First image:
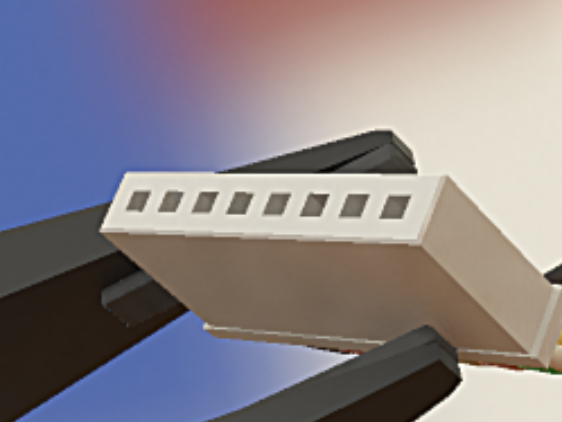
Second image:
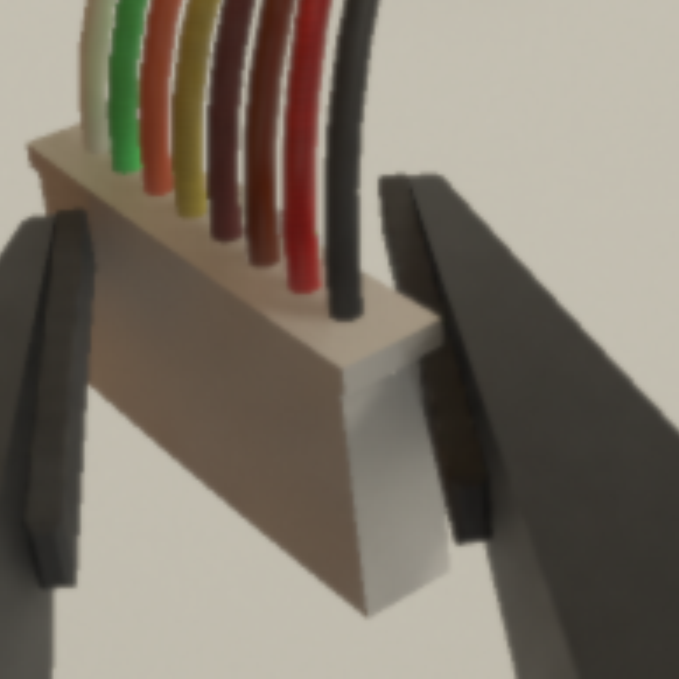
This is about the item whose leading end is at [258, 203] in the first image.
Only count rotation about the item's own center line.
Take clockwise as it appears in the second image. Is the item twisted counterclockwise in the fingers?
yes
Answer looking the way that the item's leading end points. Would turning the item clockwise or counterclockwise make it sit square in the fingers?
clockwise
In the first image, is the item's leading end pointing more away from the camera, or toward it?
toward
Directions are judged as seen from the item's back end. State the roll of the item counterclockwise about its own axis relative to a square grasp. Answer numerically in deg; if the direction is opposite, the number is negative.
32
